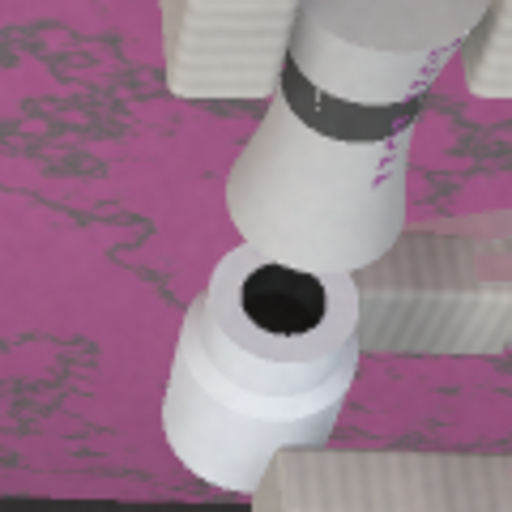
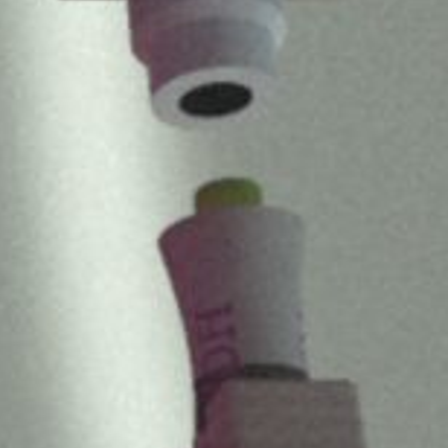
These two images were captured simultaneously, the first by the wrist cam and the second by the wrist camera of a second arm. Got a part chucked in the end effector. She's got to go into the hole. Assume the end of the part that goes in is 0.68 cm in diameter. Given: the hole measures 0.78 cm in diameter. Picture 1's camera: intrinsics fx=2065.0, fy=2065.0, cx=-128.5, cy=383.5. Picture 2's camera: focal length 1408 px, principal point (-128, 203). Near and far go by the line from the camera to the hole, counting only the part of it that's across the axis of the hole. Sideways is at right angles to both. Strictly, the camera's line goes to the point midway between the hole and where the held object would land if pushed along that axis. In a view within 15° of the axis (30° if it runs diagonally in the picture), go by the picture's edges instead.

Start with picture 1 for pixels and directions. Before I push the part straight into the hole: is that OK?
Yes. It's lined up and straight, so push it straight in.
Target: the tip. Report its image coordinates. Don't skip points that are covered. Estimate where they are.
(304, 232)
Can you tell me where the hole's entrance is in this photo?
(283, 299)
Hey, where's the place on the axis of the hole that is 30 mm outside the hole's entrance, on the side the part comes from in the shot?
(349, 93)
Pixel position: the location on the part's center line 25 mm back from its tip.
(364, 46)
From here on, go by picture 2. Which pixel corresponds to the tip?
(226, 191)
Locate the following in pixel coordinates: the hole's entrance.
(215, 100)
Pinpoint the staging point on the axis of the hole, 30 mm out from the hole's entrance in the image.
(248, 373)
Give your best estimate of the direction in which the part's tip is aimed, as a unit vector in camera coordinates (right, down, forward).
[0.00, -0.90, 0.44]
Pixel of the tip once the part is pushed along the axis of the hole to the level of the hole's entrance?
(215, 100)
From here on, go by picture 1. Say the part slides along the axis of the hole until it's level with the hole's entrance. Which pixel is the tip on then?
(283, 299)
